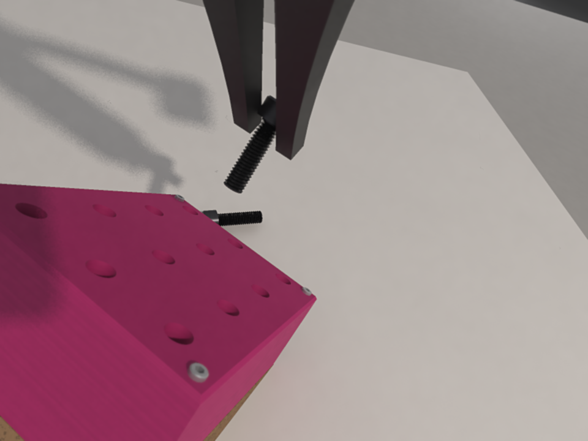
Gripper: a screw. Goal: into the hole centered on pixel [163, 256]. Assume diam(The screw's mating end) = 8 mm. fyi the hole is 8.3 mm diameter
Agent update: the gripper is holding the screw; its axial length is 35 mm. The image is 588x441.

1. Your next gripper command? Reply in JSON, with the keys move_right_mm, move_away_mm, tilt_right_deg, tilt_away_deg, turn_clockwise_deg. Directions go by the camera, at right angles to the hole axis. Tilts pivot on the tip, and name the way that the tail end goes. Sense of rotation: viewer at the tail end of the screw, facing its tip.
{"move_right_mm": -8.4, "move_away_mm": -16.2, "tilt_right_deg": 0, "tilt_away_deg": 2, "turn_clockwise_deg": 0}
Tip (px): (232, 188)
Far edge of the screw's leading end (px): (233, 185)
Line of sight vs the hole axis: 66.5°
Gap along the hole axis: 29.1 mm
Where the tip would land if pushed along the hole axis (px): (193, 252)
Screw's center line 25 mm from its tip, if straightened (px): (267, 128)
